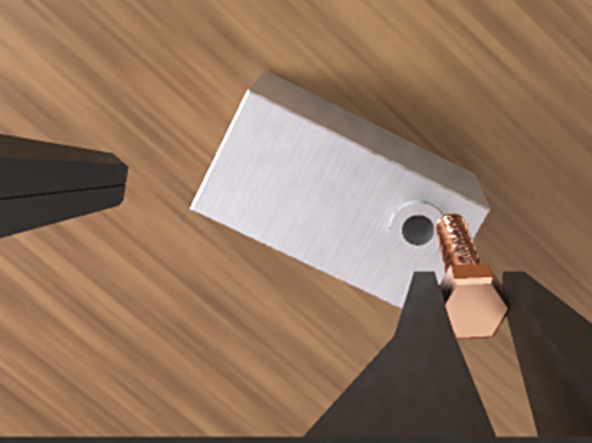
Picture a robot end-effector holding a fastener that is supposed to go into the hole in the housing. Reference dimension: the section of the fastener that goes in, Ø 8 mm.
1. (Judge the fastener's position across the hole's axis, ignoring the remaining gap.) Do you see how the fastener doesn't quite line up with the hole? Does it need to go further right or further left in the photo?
It needs to go further left.
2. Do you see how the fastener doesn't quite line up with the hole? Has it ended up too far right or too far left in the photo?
It's ended up too far right.
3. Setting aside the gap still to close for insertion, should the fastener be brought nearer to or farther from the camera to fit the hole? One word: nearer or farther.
farther
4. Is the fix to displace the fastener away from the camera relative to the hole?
Yes
